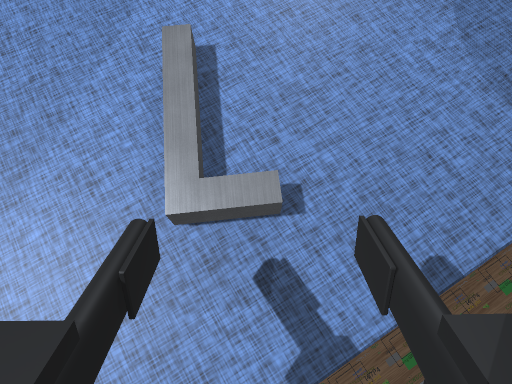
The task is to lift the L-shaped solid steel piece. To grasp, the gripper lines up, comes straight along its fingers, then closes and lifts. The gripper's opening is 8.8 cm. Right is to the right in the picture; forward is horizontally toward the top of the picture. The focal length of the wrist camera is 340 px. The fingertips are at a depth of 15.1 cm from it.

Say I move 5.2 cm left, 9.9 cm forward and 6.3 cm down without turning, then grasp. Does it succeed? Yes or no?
Yes

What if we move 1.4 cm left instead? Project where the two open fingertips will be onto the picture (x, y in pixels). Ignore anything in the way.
(127, 238) and (325, 235)

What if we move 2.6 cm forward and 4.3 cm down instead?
(182, 212) and (331, 210)
